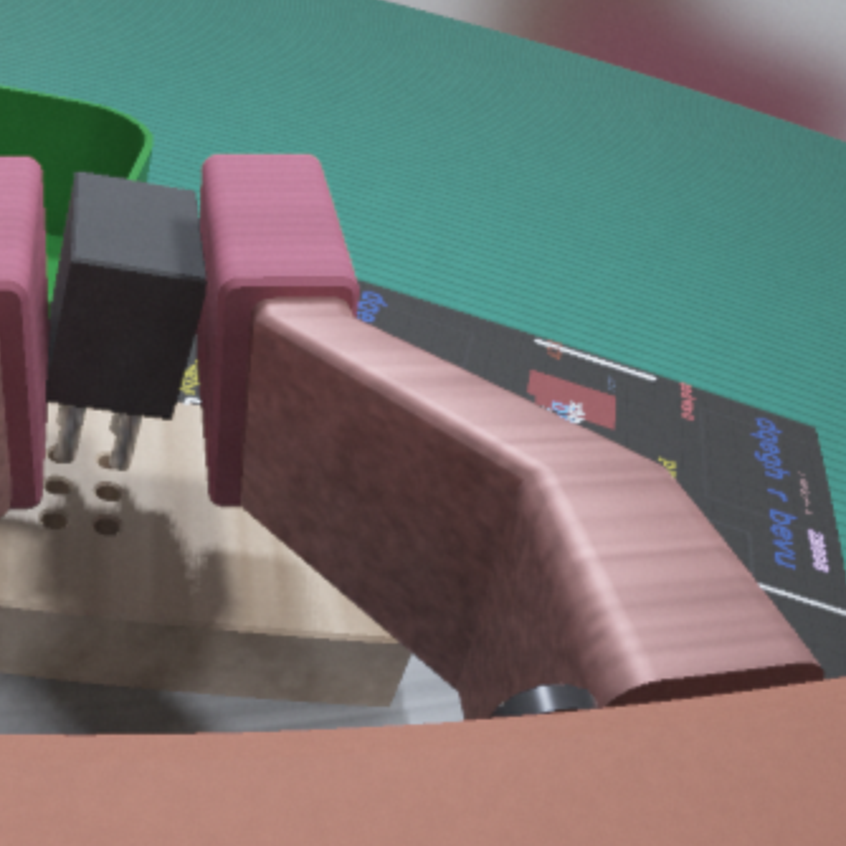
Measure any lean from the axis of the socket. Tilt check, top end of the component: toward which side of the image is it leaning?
Right
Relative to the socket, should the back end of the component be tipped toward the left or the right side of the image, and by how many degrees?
Toward the left side, 3 degrees
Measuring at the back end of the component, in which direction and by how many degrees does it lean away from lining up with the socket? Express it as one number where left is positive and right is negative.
-3°
